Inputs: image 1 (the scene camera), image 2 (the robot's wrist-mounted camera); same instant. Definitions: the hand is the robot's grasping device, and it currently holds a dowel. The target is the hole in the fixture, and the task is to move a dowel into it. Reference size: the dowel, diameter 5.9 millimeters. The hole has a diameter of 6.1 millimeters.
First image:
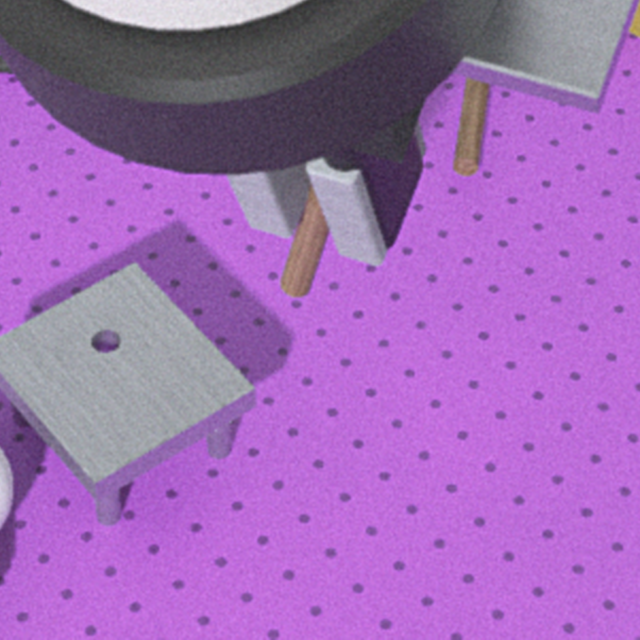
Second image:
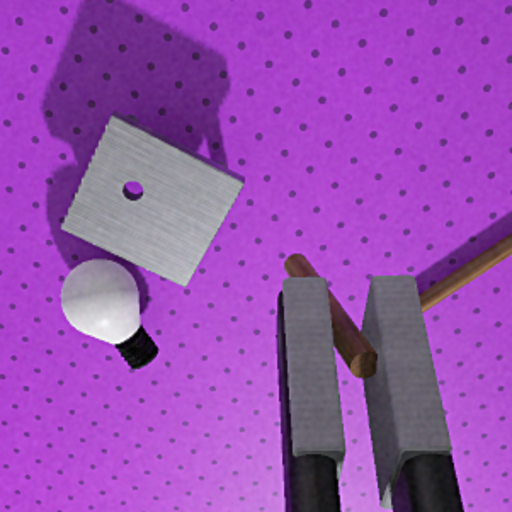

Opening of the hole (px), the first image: [105, 341]
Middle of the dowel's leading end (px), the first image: [295, 284]
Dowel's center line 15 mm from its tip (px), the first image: [311, 234]
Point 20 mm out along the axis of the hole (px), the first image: [100, 274]
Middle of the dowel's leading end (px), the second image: [295, 264]
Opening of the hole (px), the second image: [133, 190]
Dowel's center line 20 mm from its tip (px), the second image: [322, 302]
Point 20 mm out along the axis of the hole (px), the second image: [123, 216]
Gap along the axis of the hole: 41.4 mm
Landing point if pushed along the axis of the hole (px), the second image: [284, 203]
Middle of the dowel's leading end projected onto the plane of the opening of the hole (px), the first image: [295, 427]
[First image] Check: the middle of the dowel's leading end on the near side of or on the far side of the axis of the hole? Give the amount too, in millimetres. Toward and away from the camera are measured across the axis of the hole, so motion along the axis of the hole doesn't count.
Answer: 24.3 mm to the near side
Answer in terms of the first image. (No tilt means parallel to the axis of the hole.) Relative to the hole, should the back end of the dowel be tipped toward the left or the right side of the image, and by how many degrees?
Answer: Toward the left side, 11 degrees
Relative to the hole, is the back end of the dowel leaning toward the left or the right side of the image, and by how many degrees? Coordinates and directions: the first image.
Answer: Toward the right side, 11 degrees
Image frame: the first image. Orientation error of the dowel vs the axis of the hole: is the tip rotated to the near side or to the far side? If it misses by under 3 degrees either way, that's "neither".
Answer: Far side
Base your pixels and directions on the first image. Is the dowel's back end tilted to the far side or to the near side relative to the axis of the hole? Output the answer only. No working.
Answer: Near side
